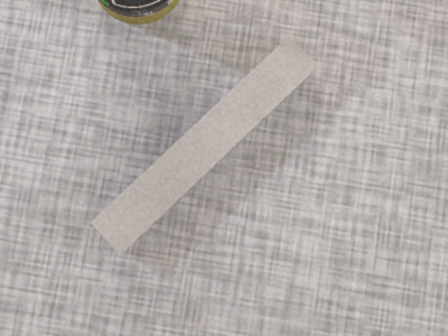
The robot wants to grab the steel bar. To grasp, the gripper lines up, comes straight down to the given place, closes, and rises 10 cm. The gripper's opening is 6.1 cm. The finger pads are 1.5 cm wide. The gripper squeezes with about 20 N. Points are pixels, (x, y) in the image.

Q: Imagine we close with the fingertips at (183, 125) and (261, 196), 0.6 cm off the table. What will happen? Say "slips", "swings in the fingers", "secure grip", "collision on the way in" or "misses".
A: secure grip
